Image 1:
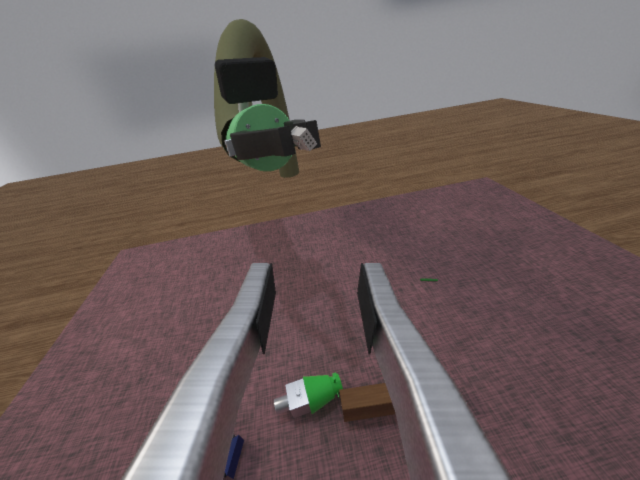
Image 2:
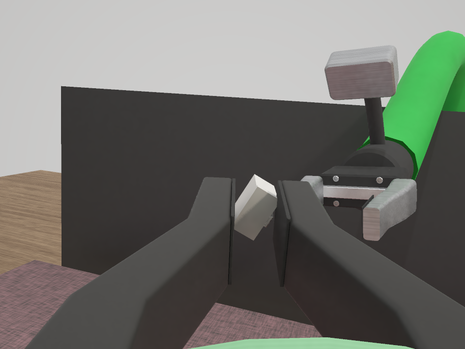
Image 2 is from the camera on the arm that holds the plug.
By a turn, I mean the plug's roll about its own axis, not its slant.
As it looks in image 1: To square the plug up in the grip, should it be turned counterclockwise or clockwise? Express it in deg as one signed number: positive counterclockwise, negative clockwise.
-29
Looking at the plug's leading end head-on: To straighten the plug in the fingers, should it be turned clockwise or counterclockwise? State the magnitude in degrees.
29° clockwise
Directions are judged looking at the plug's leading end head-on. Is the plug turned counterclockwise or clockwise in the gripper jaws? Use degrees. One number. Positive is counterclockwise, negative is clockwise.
29
